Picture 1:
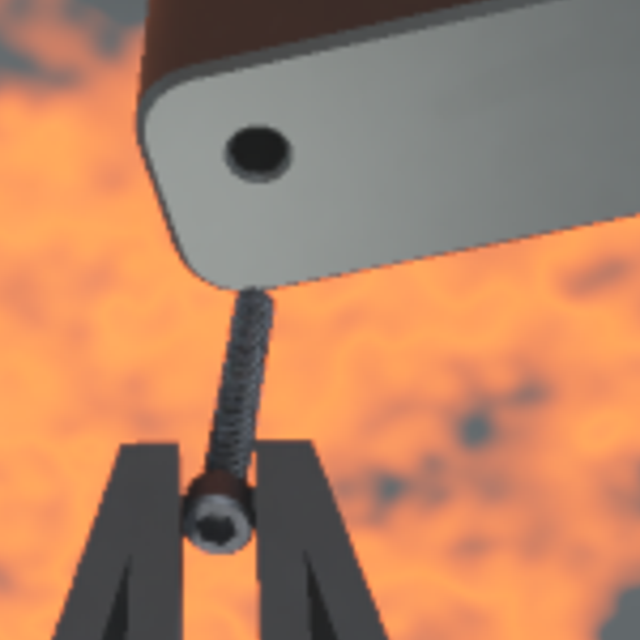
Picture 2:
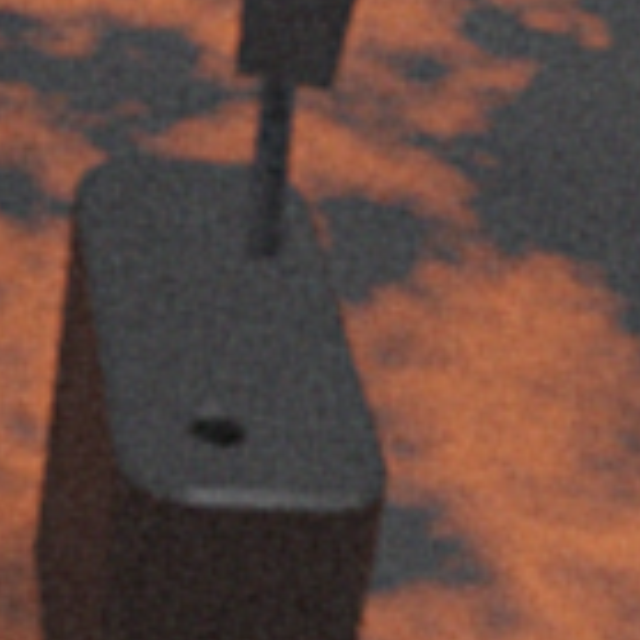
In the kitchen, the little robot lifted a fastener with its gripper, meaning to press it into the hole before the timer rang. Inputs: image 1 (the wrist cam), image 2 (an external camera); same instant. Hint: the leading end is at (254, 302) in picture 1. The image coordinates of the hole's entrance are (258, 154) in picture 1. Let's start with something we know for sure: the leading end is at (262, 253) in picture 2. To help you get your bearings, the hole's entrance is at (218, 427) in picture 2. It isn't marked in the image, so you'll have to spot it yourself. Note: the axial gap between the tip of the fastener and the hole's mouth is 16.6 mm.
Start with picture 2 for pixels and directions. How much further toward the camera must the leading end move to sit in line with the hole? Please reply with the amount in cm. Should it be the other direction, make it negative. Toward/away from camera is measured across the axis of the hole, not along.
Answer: -0.01

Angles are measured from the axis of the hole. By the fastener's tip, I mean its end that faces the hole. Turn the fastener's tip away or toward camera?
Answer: toward

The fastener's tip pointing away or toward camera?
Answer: away
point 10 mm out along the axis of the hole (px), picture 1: (256, 231)
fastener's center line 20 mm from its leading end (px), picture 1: (223, 488)
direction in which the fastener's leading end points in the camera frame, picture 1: [0.14, -0.43, 0.89]
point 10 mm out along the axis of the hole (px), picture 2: (234, 322)
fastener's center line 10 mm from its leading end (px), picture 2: (273, 146)
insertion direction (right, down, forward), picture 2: [-0.08, 0.90, 0.42]
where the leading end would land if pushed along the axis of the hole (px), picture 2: (235, 430)
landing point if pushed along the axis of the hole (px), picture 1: (258, 169)
